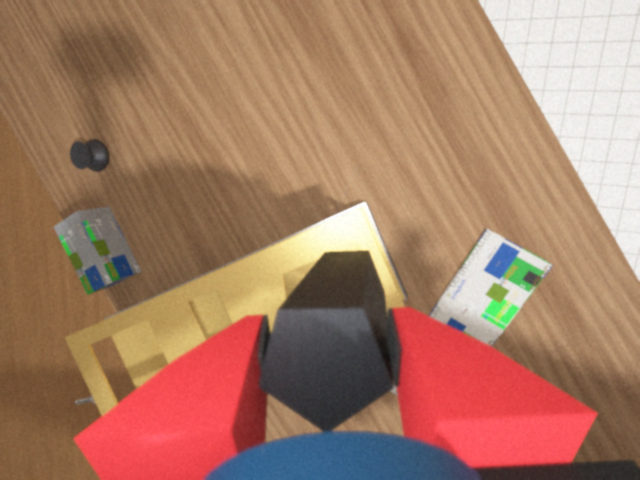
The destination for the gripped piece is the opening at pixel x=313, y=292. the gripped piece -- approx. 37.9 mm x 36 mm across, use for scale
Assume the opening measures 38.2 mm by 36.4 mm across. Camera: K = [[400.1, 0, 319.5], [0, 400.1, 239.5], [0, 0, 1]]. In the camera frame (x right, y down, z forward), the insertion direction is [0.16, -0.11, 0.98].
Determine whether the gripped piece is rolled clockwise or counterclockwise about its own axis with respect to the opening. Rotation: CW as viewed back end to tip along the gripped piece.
Clockwise
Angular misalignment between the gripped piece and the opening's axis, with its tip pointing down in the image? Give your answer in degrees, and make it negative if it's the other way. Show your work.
Tip at x=348, y=280
50 mm back along its center line: x=340, y=308
If it were straight, that would be at x=337, y=306
The difference has a component of 1.5 px down in the image
At about 2.39 px/mm, that's 1.5 / 2.39 = 0.6 mm
Its back end leans asin(0.6 / 50) = 1° that way, so its tip points up in the image
Final answer: -1
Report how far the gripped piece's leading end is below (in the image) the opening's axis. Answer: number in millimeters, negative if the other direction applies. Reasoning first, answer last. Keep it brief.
Tip at x=348, y=280, opening at x=313, y=292
Gap along the axis ≈ 8.9 mm
Pushed straight in, it lands at x=349, y=277
Its miss has a component of 16.2 px up in the image
Scale that way ≈ 1.76 px/mm
Offset = 16.2 / 1.76 = 9.2 mm
Final answer: -9.2
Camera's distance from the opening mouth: 22.7 cm
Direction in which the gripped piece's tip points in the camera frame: [0.14, -0.12, 0.98]
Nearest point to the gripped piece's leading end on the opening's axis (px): x=310, y=296
